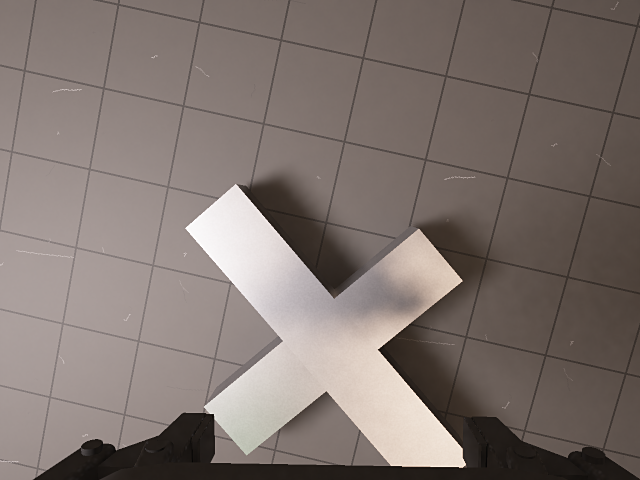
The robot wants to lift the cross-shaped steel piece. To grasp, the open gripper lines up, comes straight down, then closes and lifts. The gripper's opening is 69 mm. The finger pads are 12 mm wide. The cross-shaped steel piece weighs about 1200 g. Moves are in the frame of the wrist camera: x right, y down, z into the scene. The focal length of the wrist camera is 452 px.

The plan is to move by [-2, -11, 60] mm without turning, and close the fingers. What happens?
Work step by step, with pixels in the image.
Open fingertips: [243, 344] and [410, 345]
Their height above the table: 28 mm
Way in: clear.
Between the pads: nothing. They close 7 mm short of it.
Answer: The fingers miss it, and close on air.
